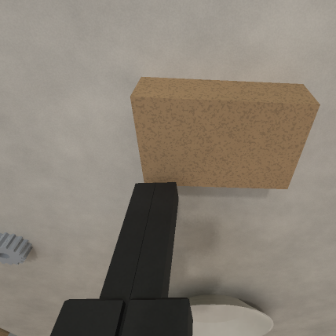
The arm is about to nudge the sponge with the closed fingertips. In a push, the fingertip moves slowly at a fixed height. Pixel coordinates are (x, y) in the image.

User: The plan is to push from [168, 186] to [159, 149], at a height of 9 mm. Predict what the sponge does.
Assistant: It slides, and turns clockwise by about 20° (seen from above).
